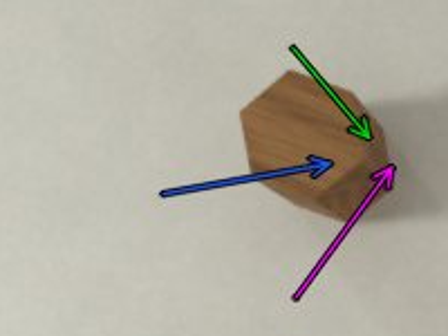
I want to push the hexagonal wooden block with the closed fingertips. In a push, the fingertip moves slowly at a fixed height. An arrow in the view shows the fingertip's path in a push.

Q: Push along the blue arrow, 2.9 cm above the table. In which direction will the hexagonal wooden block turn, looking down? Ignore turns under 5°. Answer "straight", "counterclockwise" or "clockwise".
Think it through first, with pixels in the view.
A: The push goes from (162, 194) to (329, 164).
In the view, it goes mostly right.
The center of mass is at (321, 151). Projected to the push's height, it's at (316, 147).
The push's line passes below the center of mass.
Pushing right, below the center of mass, turns it counterclockwise.
Answer: counterclockwise
